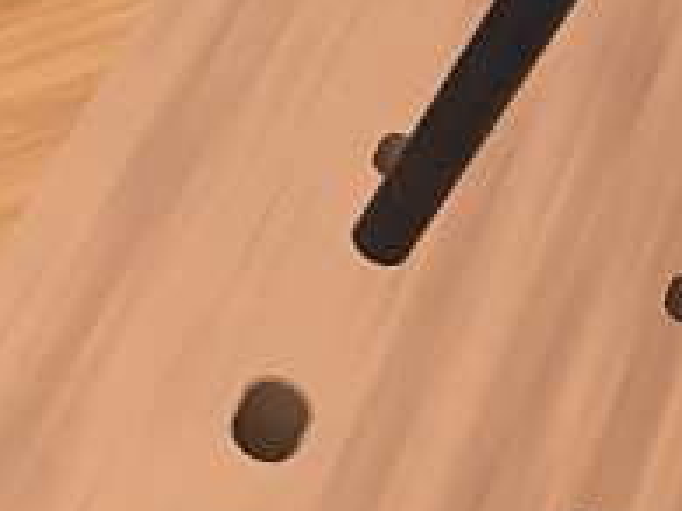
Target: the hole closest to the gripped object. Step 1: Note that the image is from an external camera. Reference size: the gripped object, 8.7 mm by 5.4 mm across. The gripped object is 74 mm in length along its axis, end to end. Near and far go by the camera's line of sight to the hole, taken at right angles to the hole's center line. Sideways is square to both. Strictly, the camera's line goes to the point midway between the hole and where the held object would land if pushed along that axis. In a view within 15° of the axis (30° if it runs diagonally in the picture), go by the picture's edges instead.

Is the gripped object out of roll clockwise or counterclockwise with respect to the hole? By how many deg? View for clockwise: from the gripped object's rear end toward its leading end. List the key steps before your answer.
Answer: Across its leading end, its midline runs from (365, 220) to (407, 247)
Matched to the hole, that would run from (364, 222) to (408, 245)
So it's rolled about 7° clockwise
Answer: clockwise, 7°
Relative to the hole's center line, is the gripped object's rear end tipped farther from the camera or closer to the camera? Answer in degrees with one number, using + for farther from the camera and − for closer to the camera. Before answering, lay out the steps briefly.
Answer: If it were straight, the gripped object would be seen about 44° from end-on
It's seen about 45° from end-on
Its rear end leans 45 - 44 = 1° farther from the camera, so its leading end points closer to the camera
Answer: +1
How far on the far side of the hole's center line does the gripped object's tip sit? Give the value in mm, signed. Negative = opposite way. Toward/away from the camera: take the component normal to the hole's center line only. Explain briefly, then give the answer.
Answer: Leading end at (386, 233), hole at (271, 419)
Gap along the axis ≈ 29.1 mm
Pushed straight in, it lands at (281, 417)
Its miss has a component of 5.8 px farther from the camera
Scale that way ≈ 8.1 px/mm
Offset = 5.8 / 8.1 = 0.7 mm
Answer: +0.7
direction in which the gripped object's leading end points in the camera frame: [-0.24, 0.54, 0.81]
